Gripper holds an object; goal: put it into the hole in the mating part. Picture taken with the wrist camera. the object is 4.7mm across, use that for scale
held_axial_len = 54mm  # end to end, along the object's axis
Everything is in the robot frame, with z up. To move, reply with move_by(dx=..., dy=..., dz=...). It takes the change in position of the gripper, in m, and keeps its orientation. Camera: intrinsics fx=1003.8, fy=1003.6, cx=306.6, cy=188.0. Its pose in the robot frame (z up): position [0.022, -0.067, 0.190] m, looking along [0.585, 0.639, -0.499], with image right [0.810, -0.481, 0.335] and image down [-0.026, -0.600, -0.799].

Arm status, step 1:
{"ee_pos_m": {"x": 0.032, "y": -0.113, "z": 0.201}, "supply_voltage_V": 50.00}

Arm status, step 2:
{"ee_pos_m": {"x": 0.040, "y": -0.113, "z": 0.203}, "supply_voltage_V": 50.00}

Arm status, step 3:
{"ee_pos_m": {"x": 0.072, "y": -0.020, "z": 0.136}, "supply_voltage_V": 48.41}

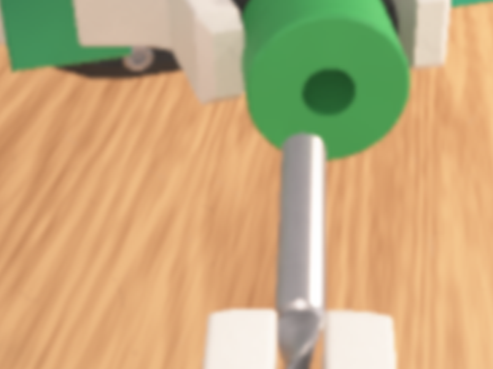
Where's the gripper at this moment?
{"x": 0.072, "y": -0.020, "z": 0.136}
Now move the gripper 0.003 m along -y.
move_by(dx=0.000, dy=-0.003, dz=0.000)
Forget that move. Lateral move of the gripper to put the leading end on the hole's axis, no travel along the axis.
move_by(dx=0.003, dy=-0.001, dz=0.002)
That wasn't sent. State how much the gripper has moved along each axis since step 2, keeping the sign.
{"x": 0.032, "y": 0.093, "z": -0.067}
